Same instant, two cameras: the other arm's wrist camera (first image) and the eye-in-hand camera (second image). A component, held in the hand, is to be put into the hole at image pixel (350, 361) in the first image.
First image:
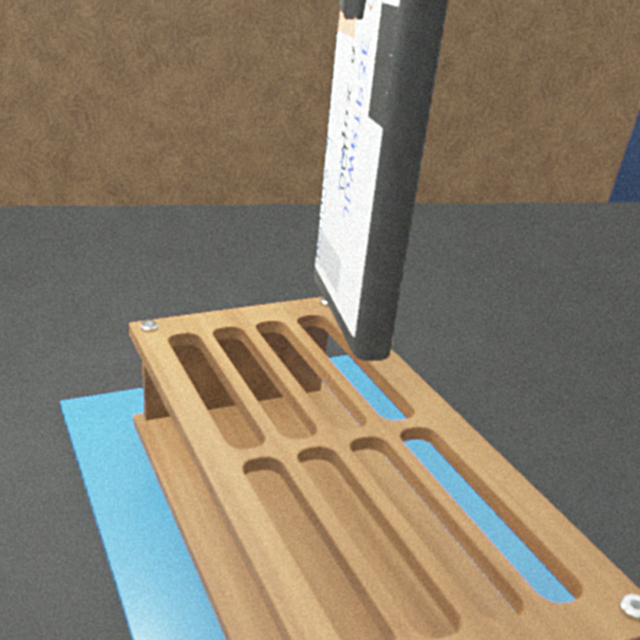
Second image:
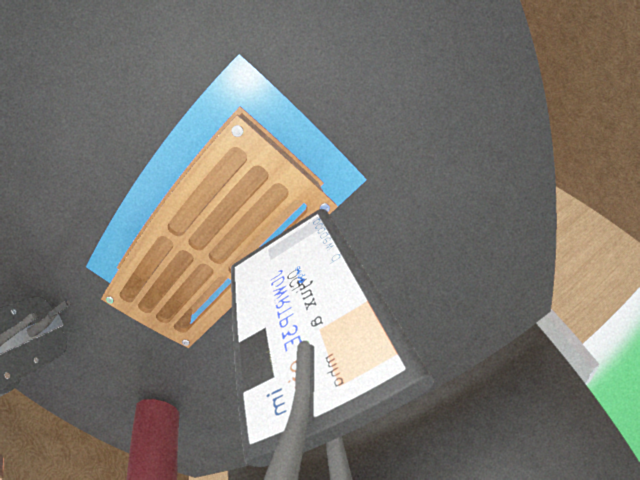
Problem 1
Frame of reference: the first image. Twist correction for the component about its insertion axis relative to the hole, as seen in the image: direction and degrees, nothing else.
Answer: counterclockwise 14°
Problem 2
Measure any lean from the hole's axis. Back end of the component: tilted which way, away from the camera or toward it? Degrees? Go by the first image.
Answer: Away from the camera, 3°
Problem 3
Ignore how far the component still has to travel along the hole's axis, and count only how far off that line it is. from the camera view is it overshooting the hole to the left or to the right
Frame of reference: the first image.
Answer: to the left
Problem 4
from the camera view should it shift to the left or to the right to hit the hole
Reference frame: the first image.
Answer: to the right
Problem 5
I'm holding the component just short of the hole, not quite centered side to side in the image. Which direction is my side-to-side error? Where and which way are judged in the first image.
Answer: Leftward.
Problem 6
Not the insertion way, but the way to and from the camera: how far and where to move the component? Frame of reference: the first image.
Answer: 7.7 mm closer to the camera
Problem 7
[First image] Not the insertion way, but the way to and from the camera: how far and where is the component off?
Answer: 7.7 mm too far from the camera
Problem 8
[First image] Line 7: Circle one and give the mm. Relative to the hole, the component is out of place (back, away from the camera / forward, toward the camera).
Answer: Back, away from the camera, 7.7 mm
